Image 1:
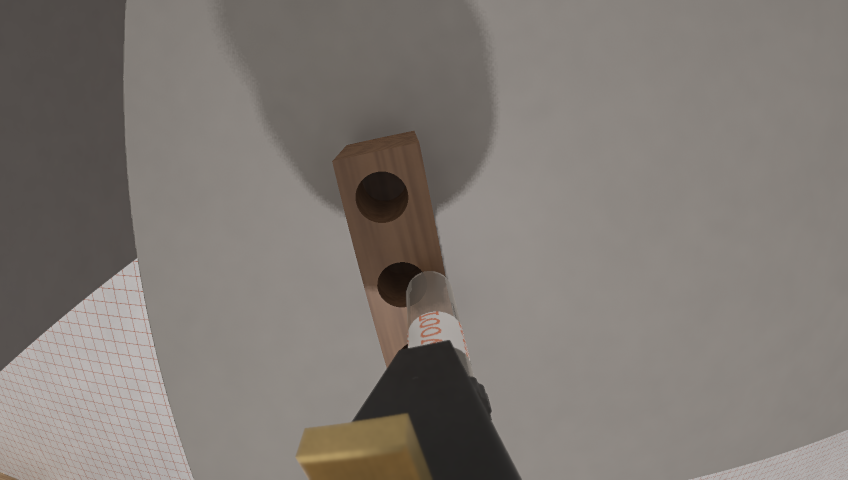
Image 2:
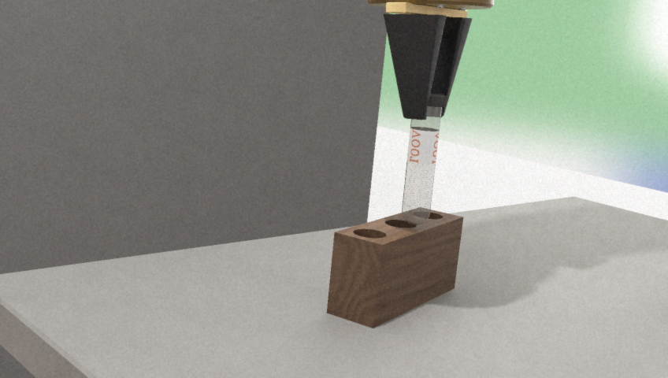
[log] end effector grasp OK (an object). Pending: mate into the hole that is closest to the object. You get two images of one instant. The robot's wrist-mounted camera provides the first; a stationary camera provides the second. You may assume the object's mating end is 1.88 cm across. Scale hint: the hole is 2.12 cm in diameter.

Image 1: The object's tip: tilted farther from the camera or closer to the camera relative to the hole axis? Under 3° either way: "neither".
neither
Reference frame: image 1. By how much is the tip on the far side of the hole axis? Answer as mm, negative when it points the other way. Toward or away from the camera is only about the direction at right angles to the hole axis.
-0.1
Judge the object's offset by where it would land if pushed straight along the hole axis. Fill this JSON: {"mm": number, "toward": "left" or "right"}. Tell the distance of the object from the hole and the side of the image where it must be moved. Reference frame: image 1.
{"mm": 11.1, "toward": "left"}
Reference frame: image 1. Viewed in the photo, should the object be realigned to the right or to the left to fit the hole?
Left
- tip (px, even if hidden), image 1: (428, 284)
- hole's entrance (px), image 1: (402, 285)
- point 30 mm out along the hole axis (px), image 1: (403, 318)
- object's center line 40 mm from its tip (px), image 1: (435, 332)
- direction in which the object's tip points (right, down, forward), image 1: [-0.05, -0.32, 0.95]
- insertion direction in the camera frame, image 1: [-0.06, -0.32, 0.95]
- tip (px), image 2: (414, 224)
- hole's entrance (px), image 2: (400, 223)
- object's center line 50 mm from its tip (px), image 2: (422, 149)
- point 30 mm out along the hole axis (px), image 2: (405, 180)
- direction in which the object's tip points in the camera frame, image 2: [-0.08, 0.98, 0.20]
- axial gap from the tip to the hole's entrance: 2.3 mm
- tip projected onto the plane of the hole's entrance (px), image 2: (414, 227)
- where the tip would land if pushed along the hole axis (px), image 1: (428, 282)
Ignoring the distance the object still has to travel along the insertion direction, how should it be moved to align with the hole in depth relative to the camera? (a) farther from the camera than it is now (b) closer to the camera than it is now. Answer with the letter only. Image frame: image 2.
a
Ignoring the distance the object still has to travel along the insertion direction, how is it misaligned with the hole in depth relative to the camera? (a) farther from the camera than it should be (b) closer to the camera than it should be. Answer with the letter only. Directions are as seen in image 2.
b
